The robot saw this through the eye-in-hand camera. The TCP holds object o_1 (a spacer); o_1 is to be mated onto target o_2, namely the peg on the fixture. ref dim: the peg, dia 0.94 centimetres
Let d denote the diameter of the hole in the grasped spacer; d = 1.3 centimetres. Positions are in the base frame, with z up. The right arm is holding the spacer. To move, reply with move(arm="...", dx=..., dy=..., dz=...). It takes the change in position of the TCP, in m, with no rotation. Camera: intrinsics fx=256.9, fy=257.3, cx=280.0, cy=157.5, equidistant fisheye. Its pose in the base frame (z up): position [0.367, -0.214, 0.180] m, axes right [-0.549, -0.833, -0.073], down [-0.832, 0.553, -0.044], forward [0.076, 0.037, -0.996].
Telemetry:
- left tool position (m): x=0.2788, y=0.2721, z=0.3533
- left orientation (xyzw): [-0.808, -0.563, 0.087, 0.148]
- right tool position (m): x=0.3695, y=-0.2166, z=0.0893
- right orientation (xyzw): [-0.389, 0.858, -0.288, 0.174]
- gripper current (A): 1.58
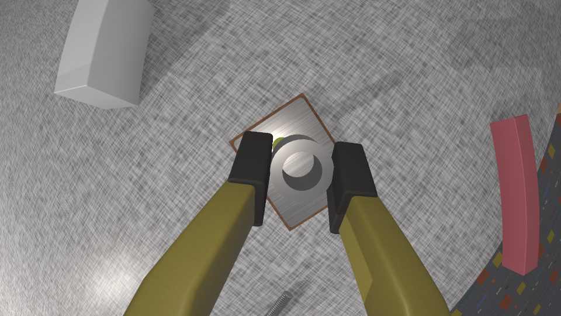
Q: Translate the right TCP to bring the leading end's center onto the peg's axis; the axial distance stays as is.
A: move(arm="right", dx=0.0077, dy=0.0021, dz=0.0009)
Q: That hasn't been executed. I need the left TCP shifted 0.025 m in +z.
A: move(arm="left", dx=0.0000, dy=0.0000, dz=0.0250)
